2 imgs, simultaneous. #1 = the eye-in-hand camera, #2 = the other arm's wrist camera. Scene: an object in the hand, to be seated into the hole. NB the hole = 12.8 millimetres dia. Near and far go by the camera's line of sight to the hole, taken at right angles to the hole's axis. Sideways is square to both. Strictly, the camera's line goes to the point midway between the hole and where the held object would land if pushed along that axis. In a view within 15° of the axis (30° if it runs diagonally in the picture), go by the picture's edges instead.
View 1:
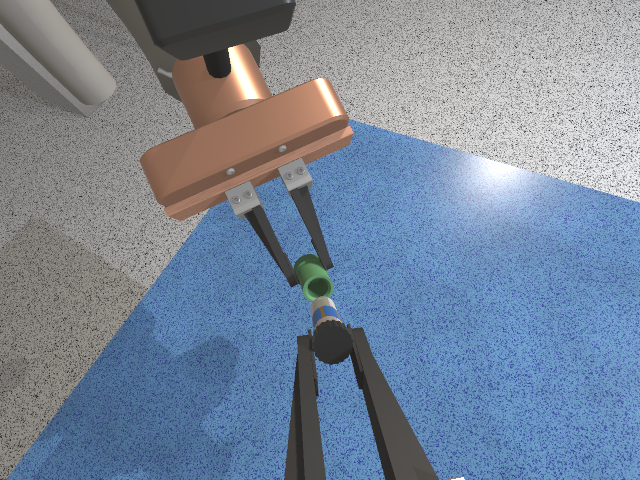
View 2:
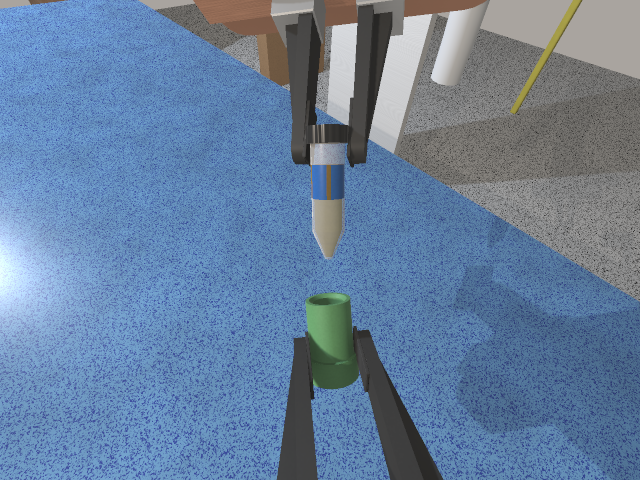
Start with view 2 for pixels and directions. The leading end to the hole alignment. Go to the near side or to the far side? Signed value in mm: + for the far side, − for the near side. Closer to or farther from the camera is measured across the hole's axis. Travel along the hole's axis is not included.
2.5

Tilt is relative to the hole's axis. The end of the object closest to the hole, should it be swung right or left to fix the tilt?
It should be swung right.

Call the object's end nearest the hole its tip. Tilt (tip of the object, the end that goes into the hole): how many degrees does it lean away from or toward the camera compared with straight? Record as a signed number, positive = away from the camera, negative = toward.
11°

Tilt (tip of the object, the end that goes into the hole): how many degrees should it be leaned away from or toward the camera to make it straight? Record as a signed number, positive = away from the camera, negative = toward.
-11°
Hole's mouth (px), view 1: (318, 289)
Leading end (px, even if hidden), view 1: (320, 300)
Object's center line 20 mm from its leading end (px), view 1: (324, 315)
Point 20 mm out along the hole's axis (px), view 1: (325, 306)
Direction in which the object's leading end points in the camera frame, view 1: [-0.11, -0.13, 0.99]
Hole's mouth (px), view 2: (327, 298)
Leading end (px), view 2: (328, 258)
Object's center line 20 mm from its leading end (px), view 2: (328, 208)
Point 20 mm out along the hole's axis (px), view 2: (324, 250)
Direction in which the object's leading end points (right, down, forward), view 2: [0.02, 0.96, 0.28]
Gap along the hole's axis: 17.3 mm
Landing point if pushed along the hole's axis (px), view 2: (332, 300)
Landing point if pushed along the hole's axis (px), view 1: (314, 286)
